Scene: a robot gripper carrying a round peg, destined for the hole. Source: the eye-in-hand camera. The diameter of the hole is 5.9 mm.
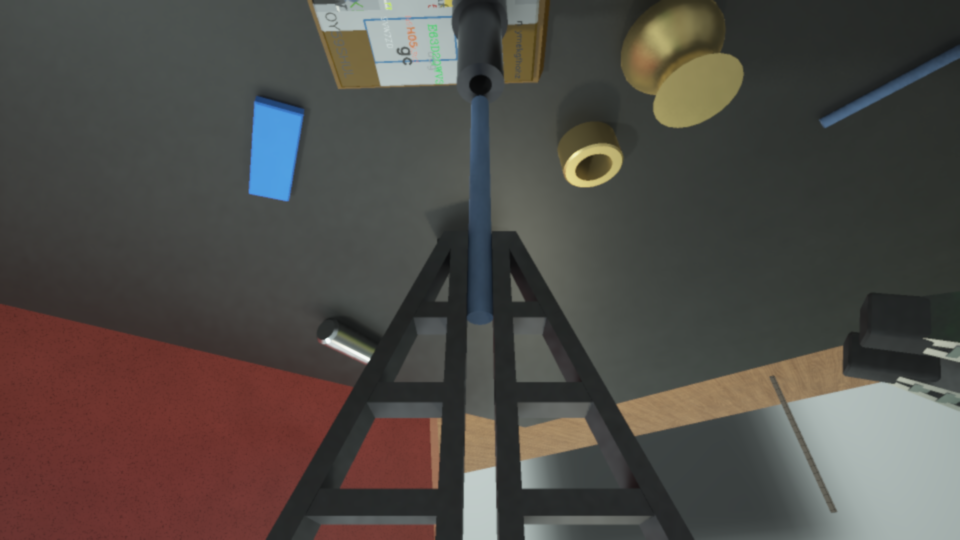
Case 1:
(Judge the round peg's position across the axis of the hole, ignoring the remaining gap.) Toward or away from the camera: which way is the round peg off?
Away from the camera
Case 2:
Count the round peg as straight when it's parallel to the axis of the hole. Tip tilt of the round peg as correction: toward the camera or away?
As correction, the tip should be tilted 6° toward the camera.
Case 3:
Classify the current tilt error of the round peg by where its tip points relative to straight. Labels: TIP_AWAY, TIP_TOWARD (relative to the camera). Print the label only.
TIP_AWAY
